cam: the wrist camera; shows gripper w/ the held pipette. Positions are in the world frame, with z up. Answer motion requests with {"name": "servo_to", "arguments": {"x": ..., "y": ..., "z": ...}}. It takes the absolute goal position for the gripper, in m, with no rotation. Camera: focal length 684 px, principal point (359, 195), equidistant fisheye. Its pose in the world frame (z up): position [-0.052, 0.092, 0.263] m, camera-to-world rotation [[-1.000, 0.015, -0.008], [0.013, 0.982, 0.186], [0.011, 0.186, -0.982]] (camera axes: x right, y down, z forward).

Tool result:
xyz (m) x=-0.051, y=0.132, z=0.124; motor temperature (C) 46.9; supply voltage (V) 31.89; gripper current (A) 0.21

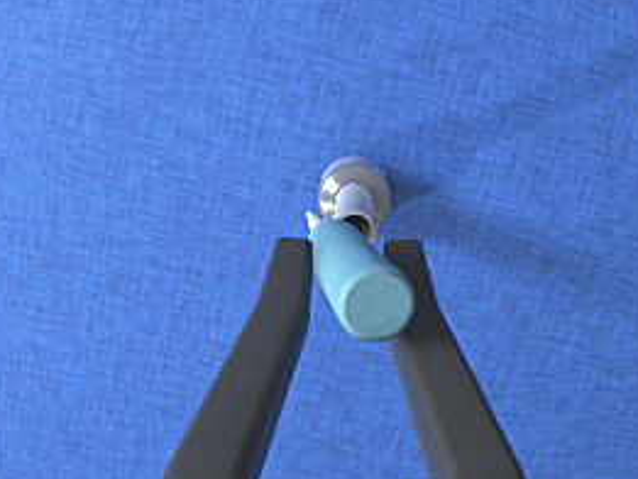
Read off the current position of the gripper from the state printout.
x=-0.051, y=0.132, z=0.124
